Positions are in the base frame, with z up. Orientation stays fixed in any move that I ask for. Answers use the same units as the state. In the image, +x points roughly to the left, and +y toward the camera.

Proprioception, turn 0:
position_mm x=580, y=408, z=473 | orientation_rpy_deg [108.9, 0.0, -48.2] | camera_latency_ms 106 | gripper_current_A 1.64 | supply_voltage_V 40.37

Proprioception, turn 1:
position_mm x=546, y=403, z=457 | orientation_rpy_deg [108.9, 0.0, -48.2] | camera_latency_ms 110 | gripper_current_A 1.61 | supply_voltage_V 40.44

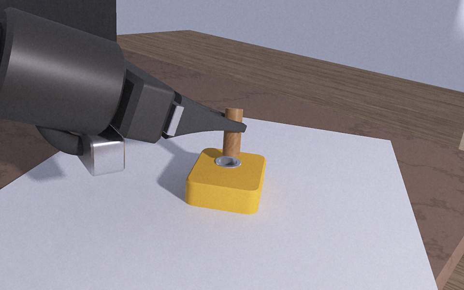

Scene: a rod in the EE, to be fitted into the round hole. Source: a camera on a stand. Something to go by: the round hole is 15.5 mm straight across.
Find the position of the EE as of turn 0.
x=580, y=408, z=473
